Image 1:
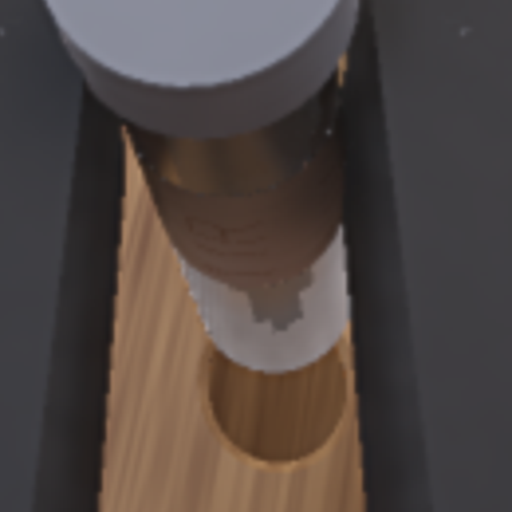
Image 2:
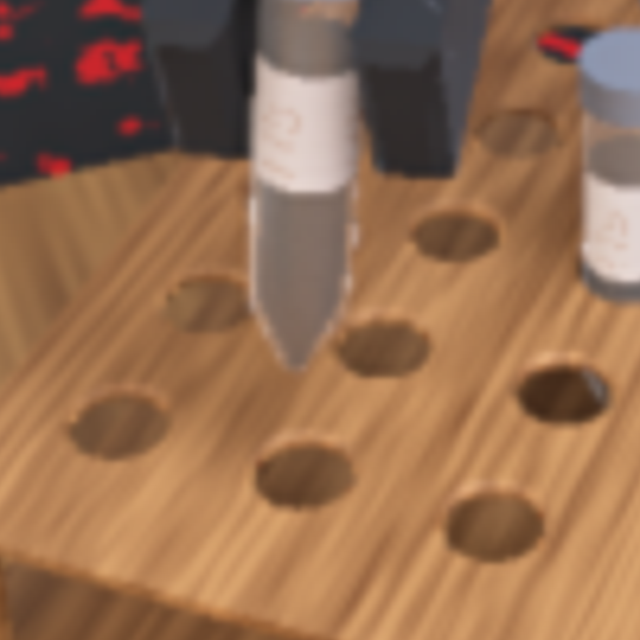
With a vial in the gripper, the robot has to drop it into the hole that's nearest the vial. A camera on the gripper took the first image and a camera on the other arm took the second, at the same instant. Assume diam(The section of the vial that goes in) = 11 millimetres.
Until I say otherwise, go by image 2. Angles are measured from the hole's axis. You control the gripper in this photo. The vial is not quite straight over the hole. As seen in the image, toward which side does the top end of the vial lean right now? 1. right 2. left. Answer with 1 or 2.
1
